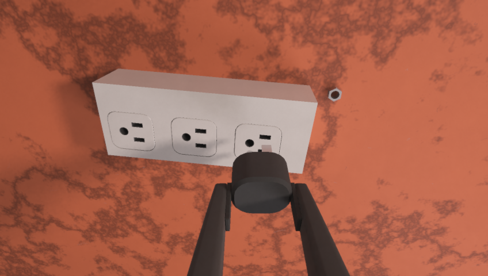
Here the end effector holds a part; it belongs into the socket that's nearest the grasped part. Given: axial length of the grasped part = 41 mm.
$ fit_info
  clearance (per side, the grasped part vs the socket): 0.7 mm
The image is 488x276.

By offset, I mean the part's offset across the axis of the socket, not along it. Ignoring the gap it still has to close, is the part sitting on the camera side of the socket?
Yes
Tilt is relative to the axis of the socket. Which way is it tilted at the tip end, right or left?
left
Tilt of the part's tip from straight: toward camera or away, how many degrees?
Toward, 5.8°
